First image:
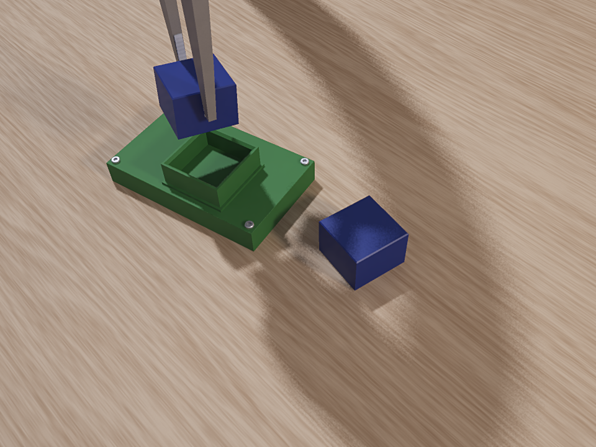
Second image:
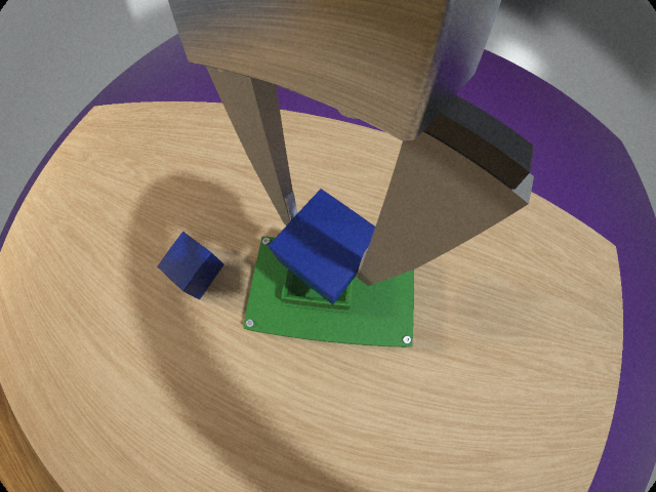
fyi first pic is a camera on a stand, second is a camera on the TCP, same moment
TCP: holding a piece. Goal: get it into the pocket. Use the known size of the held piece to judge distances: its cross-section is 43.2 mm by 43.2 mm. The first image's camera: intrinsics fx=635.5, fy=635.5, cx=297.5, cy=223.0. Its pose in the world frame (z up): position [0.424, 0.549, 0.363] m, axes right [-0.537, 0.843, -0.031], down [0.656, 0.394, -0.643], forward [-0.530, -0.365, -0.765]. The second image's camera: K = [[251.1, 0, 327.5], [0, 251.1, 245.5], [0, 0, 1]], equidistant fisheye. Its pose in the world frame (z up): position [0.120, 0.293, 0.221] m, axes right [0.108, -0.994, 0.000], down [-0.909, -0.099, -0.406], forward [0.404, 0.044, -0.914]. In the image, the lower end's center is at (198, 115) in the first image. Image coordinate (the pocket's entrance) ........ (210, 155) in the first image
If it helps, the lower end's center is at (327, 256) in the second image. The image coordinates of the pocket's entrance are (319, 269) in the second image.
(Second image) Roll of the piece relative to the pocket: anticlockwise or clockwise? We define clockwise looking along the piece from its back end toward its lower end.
clockwise
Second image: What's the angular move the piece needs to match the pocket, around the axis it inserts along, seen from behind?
32 degrees counterclockwise
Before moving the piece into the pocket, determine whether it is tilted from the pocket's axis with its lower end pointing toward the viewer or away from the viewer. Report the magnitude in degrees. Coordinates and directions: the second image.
away, 6°
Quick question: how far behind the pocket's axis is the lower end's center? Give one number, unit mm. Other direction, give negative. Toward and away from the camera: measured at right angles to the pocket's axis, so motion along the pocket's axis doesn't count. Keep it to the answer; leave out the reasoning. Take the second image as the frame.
-3.1
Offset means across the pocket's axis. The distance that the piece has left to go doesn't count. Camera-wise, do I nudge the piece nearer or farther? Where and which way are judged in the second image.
farther
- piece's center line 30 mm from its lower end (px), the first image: (194, 77)
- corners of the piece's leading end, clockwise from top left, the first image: (161, 106), (216, 93), (237, 124), (179, 139)
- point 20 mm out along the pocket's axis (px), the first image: (206, 134)
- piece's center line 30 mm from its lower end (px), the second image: (327, 241)
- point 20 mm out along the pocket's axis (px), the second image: (318, 260)
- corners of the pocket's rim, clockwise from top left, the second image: (295, 240), (350, 245), (346, 301), (286, 294)
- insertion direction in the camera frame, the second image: [0.00, 0.41, 0.91]
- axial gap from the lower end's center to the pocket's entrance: 33.5 mm
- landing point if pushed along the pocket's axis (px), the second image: (327, 273)
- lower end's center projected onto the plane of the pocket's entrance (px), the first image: (205, 150)
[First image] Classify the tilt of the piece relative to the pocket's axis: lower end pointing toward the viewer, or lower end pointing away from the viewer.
toward
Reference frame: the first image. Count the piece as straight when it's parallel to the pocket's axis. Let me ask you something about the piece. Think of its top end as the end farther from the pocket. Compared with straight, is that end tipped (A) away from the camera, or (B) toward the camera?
A
